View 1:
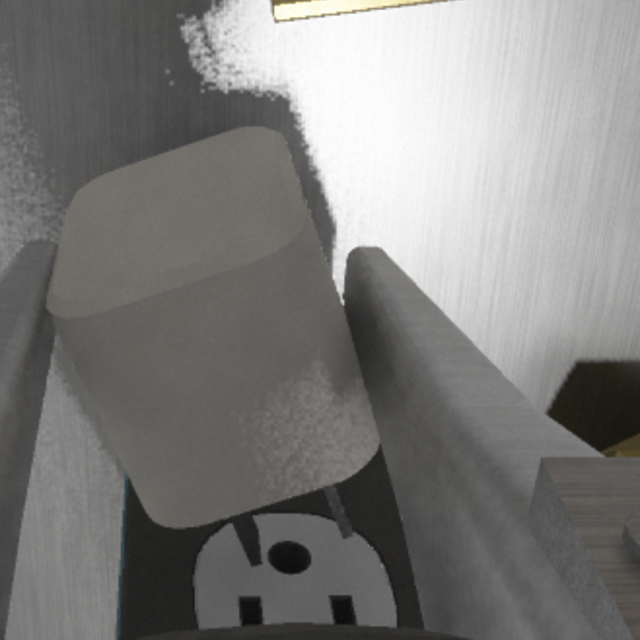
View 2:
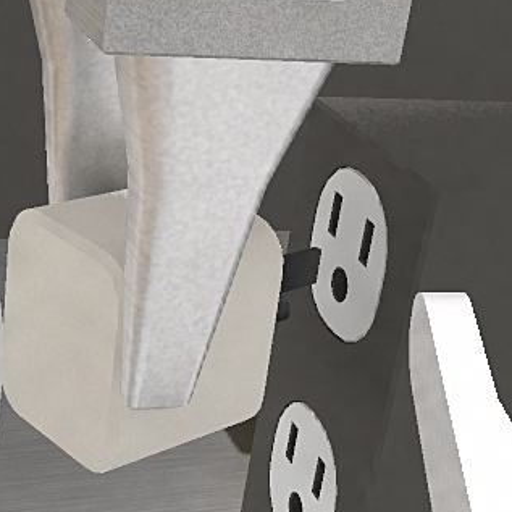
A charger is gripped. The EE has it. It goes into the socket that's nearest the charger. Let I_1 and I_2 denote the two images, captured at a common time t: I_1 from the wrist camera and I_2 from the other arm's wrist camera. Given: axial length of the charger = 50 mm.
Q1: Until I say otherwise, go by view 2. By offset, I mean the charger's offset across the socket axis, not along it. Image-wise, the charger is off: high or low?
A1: Low
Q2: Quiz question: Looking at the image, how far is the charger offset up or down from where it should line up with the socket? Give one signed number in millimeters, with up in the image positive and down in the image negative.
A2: -3.8 mm
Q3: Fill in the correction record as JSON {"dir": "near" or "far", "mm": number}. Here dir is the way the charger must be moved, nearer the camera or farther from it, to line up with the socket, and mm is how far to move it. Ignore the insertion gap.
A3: {"dir": "near", "mm": 1.7}
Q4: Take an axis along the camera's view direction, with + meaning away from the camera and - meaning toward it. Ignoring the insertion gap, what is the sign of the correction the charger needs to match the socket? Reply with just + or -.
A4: -
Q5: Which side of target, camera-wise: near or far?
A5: Far.
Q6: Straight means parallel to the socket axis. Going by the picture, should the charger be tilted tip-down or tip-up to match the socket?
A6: tip-down
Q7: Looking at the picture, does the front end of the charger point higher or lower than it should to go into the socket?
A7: higher
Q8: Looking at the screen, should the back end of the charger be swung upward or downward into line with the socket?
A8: upward
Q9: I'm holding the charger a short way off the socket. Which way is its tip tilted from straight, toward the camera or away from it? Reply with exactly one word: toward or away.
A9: away
